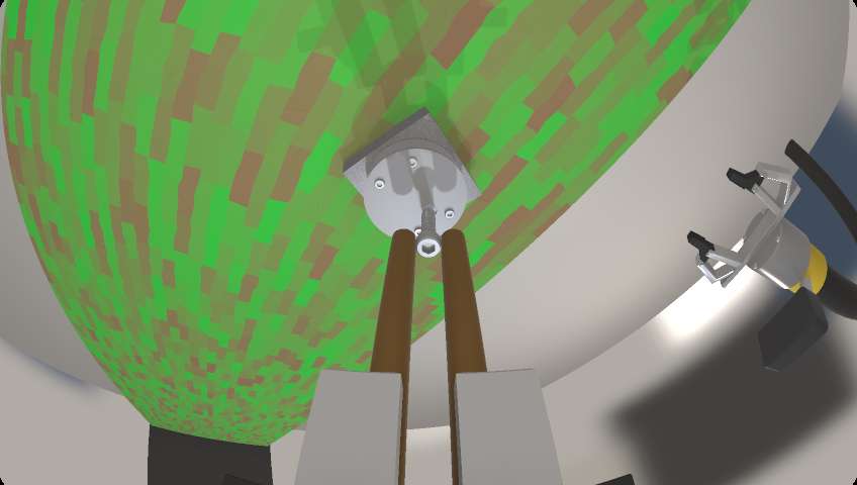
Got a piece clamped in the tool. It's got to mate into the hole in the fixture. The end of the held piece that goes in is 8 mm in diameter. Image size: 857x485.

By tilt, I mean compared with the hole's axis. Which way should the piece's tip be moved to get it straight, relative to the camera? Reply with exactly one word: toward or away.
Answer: toward

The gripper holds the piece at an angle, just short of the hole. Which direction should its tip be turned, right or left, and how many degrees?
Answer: Left, 4 degrees

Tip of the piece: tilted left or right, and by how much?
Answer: Right by 4°

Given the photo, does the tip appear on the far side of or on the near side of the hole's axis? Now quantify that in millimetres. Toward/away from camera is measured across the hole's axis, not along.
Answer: near side, 0.1 mm

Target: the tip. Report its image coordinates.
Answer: x=428, y=213

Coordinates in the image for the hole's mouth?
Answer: x=429, y=210

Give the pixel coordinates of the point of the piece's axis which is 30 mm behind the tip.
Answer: x=428, y=241

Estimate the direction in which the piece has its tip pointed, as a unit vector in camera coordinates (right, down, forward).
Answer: [0.00, -0.55, 0.83]

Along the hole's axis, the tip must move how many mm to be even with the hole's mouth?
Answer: 2.9 mm

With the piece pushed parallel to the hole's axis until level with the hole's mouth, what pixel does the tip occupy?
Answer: x=428, y=211

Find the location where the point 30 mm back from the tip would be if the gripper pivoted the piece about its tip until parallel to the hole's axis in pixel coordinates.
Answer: x=433, y=242

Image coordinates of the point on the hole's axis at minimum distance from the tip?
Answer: x=429, y=213
